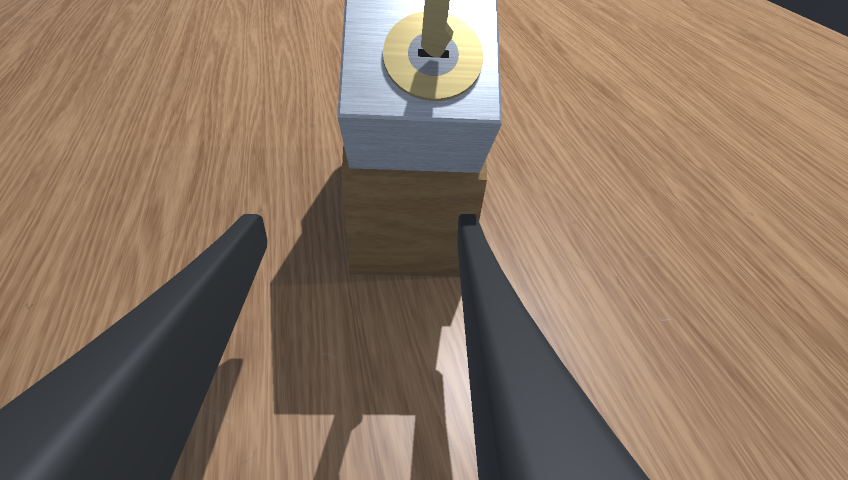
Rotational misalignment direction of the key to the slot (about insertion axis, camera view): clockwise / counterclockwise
clockwise
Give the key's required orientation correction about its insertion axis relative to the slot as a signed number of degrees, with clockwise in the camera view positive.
-12°
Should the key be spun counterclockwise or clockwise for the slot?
Counterclockwise
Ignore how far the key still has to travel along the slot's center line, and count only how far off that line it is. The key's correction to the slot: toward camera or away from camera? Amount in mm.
Away from camera, 1 mm.
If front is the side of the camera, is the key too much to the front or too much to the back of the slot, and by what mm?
Too much to the front, 1 mm.
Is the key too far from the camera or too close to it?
Too close to the camera, by 1 mm.
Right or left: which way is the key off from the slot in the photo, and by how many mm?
Right, 1 mm
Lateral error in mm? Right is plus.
1 mm
